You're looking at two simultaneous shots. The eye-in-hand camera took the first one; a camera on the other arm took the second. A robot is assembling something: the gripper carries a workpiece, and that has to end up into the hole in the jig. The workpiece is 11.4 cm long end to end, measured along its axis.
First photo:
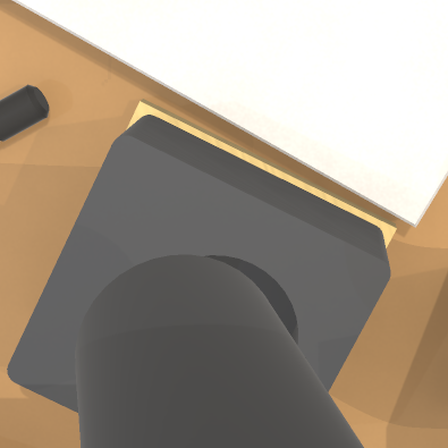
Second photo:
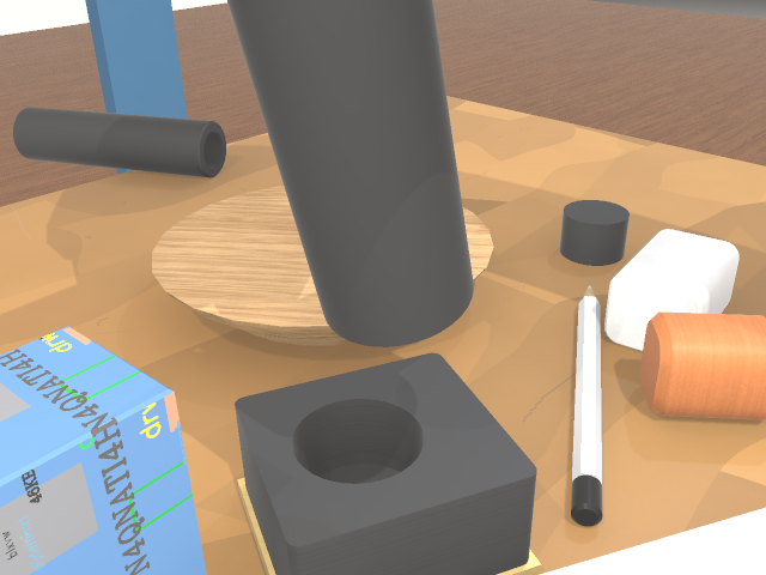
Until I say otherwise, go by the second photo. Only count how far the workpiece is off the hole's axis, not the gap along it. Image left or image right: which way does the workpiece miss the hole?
Image right
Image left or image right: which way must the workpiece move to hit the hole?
Image left
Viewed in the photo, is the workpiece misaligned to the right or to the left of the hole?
Right
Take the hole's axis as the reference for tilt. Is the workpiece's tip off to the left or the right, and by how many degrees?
The right, 10°
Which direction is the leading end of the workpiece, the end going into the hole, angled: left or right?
right
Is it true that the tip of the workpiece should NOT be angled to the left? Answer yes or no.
no
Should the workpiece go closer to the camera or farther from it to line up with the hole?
Farther
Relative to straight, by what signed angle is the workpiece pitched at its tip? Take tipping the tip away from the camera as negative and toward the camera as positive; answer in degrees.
-11°
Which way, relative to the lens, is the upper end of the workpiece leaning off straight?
Toward the lens
